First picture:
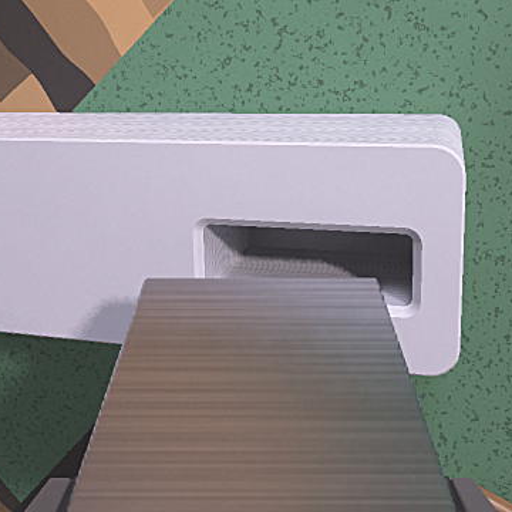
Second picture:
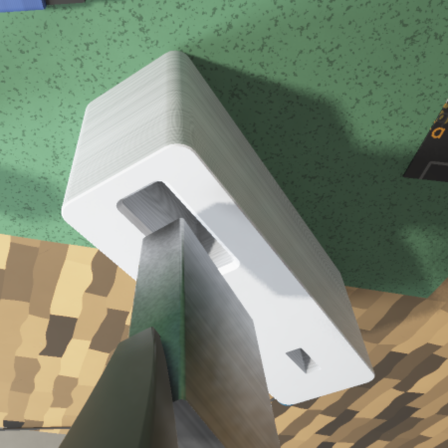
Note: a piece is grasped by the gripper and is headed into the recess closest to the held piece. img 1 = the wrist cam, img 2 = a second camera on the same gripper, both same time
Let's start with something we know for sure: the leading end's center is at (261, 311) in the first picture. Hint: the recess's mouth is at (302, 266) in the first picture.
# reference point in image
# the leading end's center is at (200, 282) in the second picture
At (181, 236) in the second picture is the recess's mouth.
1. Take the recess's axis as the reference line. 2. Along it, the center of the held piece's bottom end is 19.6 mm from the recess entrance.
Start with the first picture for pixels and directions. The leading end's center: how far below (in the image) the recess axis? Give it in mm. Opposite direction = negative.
3.9
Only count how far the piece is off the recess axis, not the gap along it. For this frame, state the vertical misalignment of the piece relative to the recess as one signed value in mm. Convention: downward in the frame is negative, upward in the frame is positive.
-3.9 mm
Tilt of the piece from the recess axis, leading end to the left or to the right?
left
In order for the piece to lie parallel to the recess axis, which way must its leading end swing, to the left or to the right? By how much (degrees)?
right, 15 deg
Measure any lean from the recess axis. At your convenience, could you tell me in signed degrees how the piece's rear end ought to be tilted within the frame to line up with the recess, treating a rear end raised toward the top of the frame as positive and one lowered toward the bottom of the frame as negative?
+8°
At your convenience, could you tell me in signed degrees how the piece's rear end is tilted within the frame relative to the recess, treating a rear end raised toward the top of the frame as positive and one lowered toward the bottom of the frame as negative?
-8°
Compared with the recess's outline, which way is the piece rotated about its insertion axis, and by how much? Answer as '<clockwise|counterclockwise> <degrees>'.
clockwise 2
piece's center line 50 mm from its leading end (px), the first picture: (261, 494)
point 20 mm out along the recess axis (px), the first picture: (282, 296)
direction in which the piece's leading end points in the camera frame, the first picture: [0.00, -0.33, 0.94]
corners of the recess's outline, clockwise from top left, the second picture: (119, 205), (161, 182), (236, 264), (198, 281)
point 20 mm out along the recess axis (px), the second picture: (182, 280)
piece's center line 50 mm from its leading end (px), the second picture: (207, 399)
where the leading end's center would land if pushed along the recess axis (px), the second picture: (197, 240)
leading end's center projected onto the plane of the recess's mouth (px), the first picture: (282, 280)
